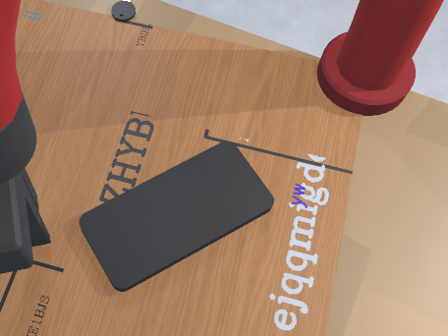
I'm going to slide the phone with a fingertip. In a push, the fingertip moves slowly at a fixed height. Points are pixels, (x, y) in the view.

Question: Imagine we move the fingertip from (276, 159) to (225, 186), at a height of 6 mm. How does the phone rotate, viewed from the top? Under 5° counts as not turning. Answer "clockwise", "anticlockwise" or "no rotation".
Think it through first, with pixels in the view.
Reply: In the view, it goes mostly left.
The center of mass is at (176, 212).
The push's line passes through the center of mass.
Pushing left, through the center of mass, slides it with almost no turn.
Answer: no rotation
